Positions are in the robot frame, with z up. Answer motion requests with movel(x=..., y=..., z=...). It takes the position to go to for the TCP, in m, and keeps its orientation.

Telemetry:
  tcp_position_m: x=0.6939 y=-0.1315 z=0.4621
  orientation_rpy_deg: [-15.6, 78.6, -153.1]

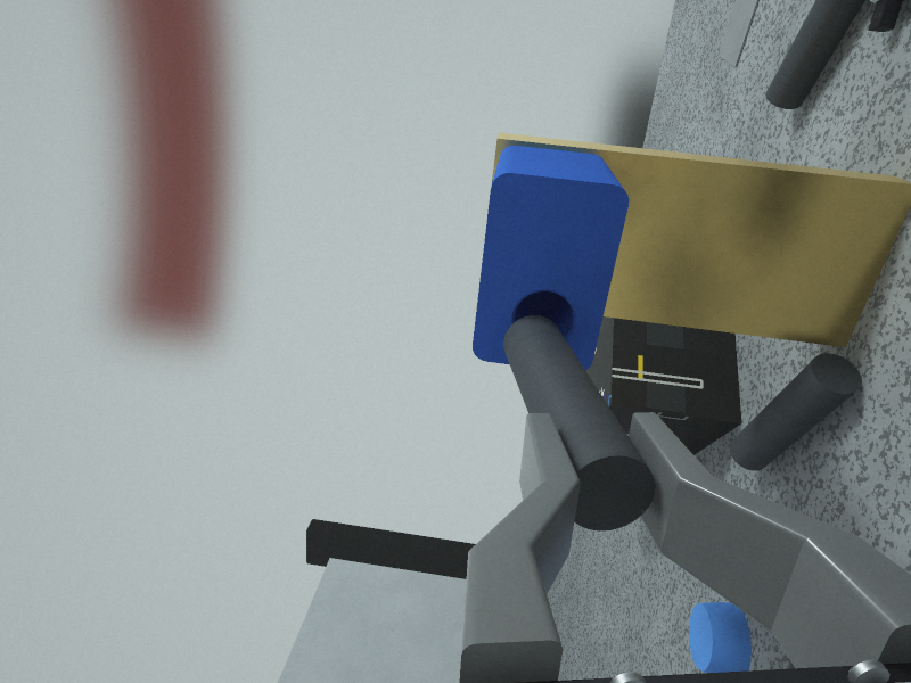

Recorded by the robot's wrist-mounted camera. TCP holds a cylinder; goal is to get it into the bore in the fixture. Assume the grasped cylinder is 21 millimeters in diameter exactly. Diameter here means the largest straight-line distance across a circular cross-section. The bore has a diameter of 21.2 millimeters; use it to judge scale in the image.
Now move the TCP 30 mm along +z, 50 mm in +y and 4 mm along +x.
movel(x=0.6979, y=-0.0815, z=0.4921)
